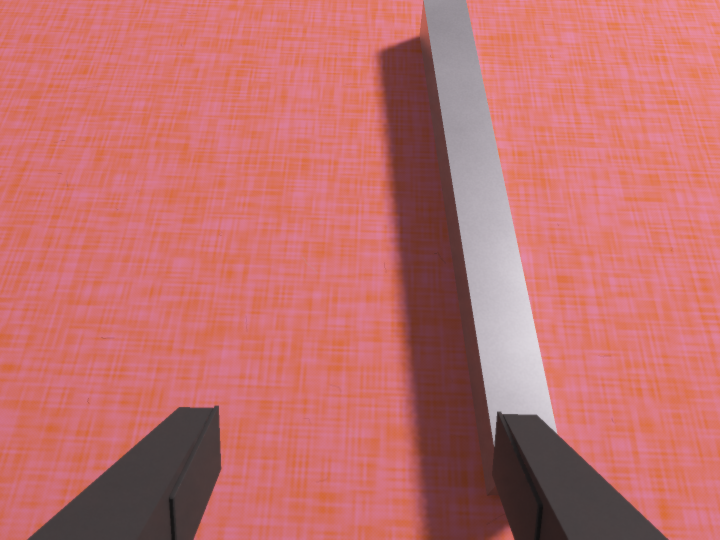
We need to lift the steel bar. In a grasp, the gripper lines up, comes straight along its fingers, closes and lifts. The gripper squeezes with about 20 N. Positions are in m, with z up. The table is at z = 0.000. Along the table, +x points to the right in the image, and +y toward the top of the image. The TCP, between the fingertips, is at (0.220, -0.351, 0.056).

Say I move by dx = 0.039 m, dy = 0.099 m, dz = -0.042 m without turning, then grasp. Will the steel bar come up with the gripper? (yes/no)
yes
